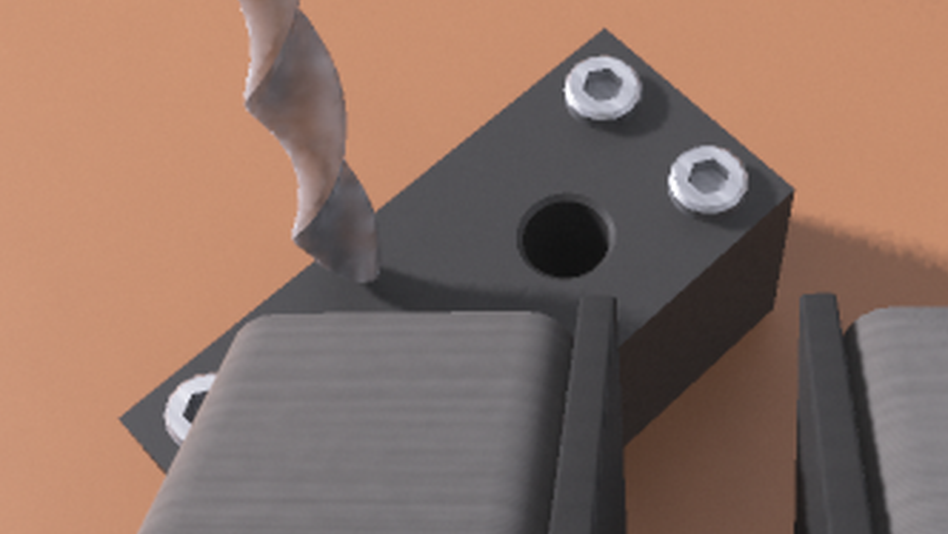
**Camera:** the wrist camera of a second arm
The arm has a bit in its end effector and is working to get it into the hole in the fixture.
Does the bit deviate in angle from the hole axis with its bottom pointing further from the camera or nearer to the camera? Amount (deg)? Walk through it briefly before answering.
Bottom at x=343, y=259
30 mm back along its center line: x=271, y=25
If it were straight, that would be at x=265, y=54
The difference has a component of 28.6 px further from the camera
At about 12.13 px/mm, that's 28.6 / 12.13 = 2.4 mm
Its top leans asin(2.4 / 30) = 5° that way, so its bottom points nearer to the camera
Final answer: Nearer, 5°
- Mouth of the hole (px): x=566, y=236
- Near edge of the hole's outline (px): x=576, y=274
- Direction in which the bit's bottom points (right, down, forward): [-0.02, 0.50, 0.87]
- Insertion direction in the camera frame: [-0.02, 0.42, 0.91]
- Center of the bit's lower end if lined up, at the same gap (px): x=564, y=221
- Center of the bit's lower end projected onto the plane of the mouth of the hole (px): x=349, y=274
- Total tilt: 5°
